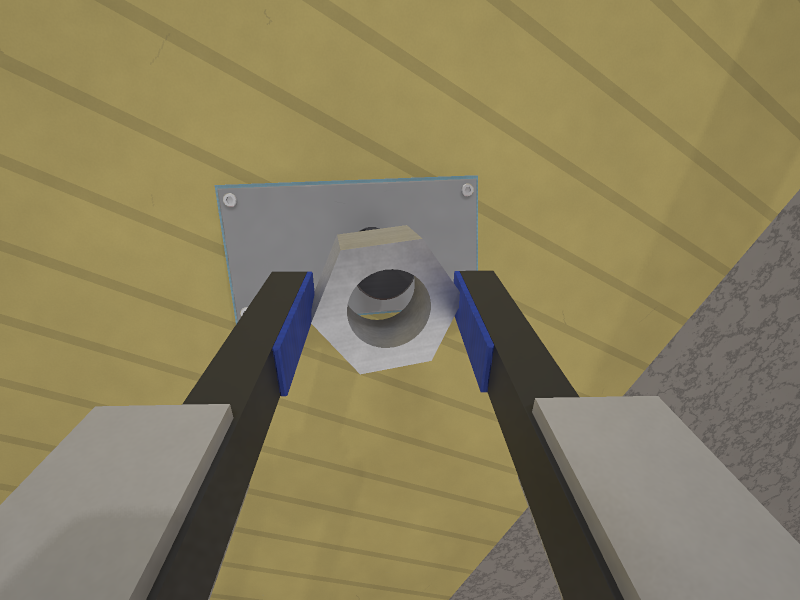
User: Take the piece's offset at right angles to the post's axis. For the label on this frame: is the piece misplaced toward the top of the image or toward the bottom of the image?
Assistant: Bottom
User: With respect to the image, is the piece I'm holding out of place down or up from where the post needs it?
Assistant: down
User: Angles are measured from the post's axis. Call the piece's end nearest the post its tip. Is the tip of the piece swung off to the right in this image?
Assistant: No.
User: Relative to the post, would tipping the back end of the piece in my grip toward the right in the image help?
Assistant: No
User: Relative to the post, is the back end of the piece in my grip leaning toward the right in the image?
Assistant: Yes
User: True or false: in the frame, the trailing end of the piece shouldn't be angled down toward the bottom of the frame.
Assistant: True
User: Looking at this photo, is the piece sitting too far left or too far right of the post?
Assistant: It's sitting too far left.
